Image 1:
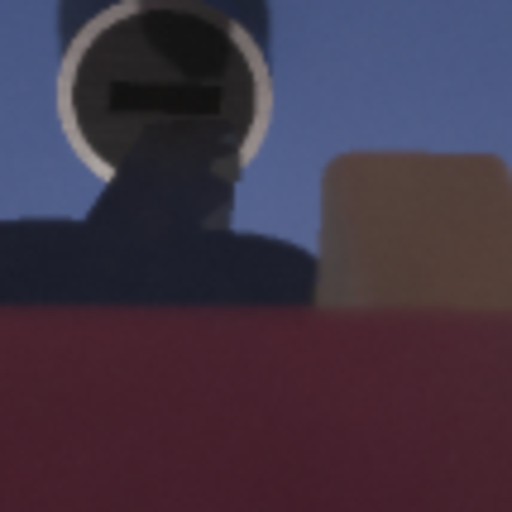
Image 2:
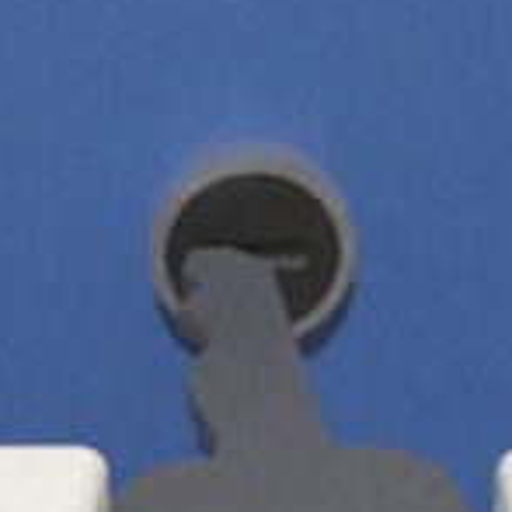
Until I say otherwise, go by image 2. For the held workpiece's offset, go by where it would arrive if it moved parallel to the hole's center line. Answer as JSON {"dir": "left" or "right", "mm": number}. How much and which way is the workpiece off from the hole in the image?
{"dir": "left", "mm": 4}
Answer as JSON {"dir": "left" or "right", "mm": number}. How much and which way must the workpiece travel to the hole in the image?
{"dir": "right", "mm": 4}
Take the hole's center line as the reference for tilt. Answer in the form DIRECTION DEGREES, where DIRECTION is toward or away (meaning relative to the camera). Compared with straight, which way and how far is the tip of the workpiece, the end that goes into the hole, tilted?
toward 5.4
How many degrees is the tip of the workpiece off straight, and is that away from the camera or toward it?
5.4°, toward the camera
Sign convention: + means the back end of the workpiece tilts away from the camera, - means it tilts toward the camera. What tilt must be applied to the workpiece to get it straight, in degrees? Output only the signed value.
-5.4
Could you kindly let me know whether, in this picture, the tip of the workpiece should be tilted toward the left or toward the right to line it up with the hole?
The tip should be tilted toward the right.
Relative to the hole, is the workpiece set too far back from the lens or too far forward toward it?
Too far forward toward the lens, 2 mm.
